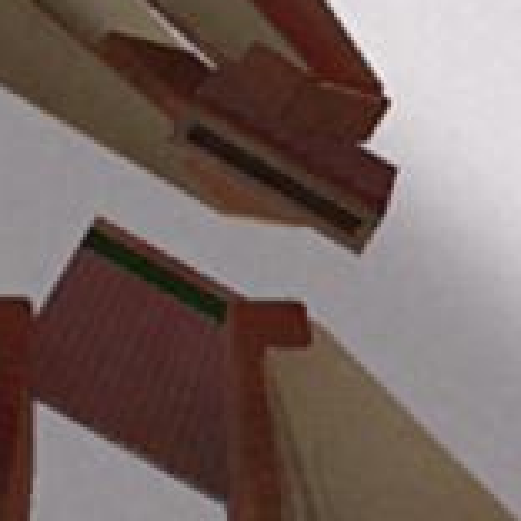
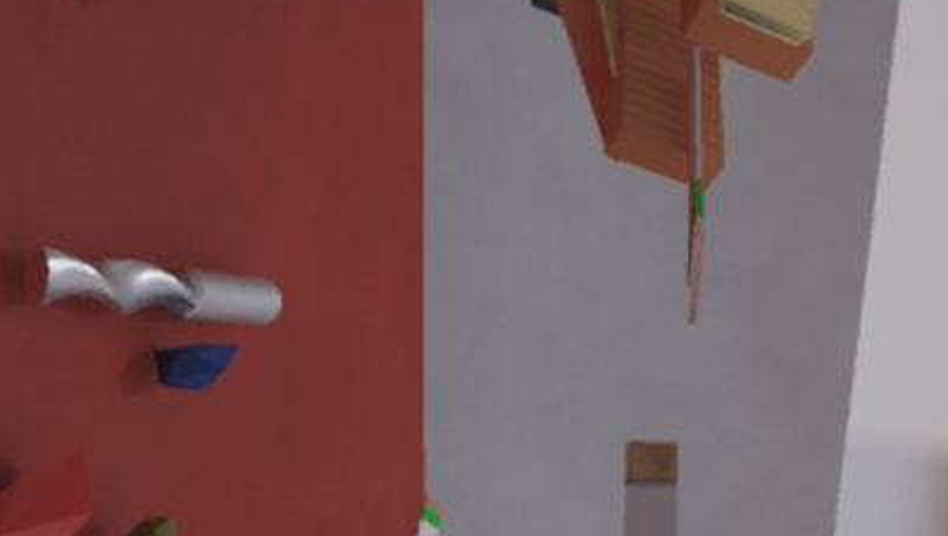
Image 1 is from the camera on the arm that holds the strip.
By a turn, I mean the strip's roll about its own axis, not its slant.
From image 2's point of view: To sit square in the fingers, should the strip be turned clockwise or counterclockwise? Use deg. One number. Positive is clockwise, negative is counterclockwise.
+27

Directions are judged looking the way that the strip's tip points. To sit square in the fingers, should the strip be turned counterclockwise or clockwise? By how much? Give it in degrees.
Counterclockwise, 27°

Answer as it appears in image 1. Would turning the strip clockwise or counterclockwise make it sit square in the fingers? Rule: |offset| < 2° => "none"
Counterclockwise
